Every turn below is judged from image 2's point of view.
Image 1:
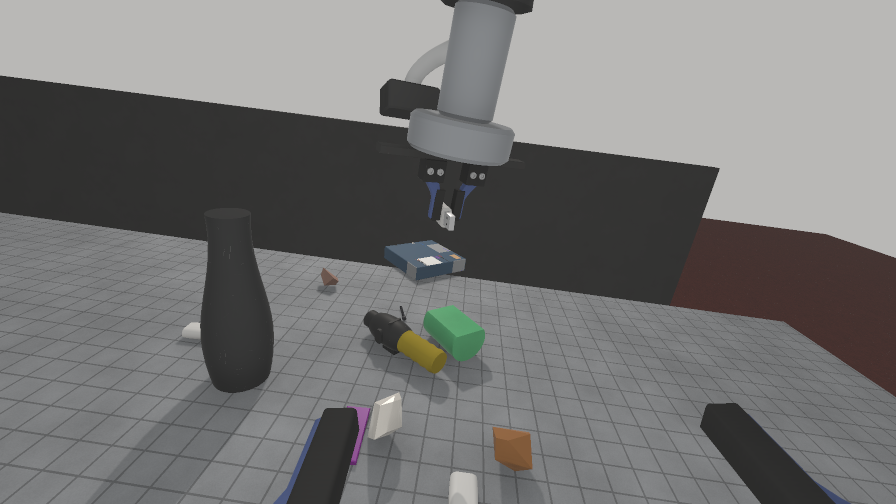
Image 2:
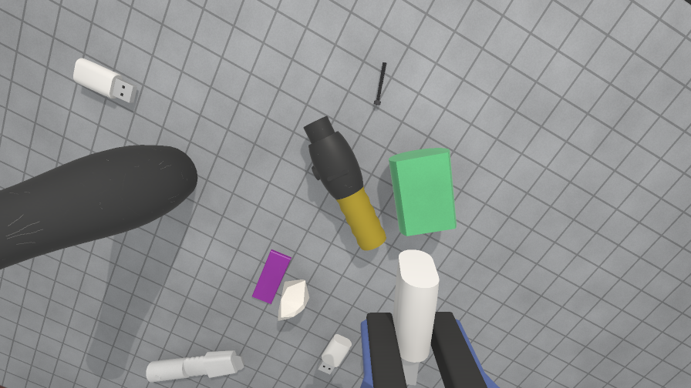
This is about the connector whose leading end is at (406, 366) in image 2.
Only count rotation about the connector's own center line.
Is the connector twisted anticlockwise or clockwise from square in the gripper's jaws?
Clockwise
